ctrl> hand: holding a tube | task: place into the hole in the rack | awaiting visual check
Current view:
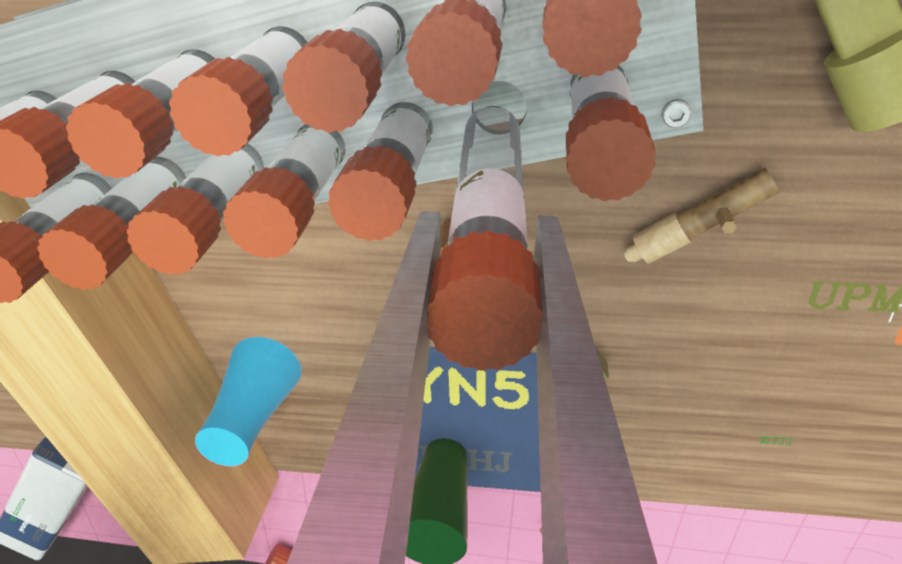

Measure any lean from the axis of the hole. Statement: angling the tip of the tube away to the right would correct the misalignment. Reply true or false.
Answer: true
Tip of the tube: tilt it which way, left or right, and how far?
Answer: 3° to the right
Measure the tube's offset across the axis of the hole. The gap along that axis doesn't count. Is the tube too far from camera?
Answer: Yes
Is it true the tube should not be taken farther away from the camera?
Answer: Yes
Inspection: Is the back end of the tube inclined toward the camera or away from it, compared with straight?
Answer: The back end is inclined 3° toward the camera.
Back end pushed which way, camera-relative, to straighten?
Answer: Away from the camera.
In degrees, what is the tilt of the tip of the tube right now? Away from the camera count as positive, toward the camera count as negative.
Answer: +3°
